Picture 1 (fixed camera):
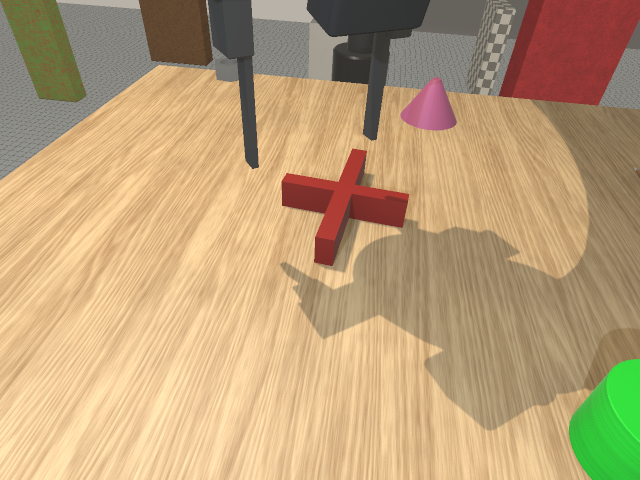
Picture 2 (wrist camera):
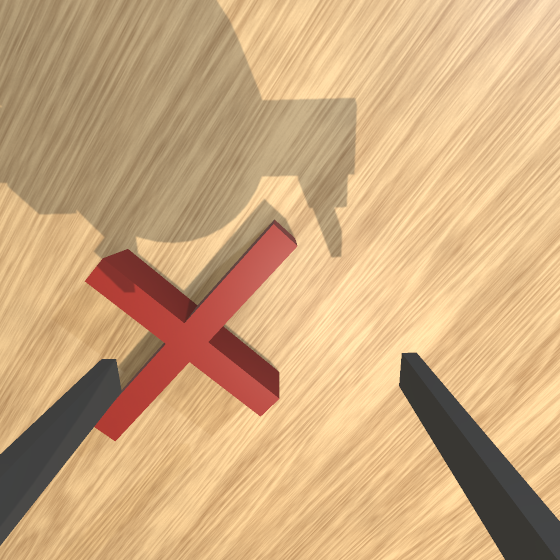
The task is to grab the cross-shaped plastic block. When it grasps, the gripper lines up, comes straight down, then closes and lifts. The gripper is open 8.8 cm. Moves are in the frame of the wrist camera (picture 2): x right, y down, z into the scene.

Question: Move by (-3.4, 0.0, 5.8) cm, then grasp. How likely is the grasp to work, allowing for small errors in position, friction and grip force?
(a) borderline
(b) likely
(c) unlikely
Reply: b
